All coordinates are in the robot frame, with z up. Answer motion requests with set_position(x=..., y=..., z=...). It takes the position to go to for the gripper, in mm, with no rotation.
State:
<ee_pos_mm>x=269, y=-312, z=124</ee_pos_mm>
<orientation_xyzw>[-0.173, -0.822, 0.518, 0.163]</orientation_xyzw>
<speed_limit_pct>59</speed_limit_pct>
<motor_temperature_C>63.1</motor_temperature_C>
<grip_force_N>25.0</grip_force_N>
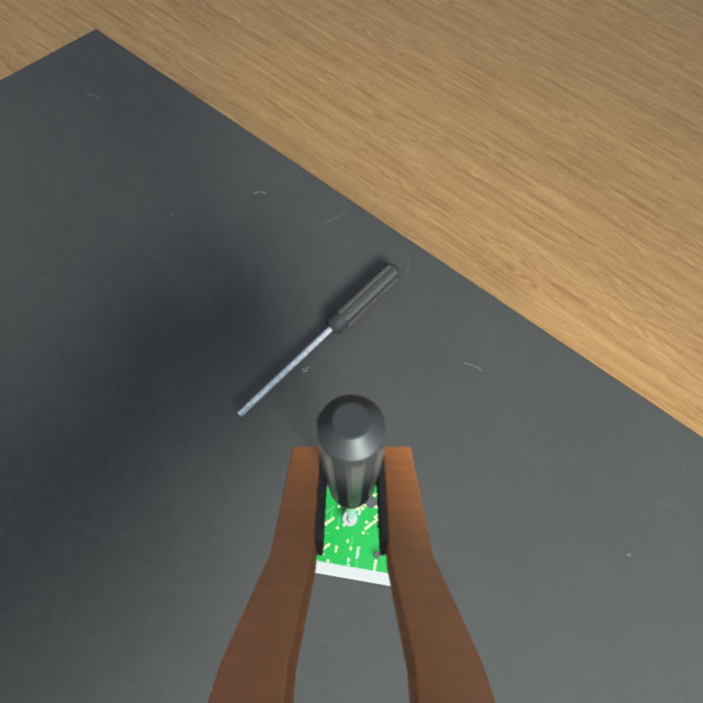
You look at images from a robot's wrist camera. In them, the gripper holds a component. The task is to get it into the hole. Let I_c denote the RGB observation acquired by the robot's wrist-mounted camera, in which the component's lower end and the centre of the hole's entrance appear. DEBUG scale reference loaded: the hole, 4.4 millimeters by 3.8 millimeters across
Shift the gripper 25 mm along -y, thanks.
set_position(x=269, y=-337, z=124)
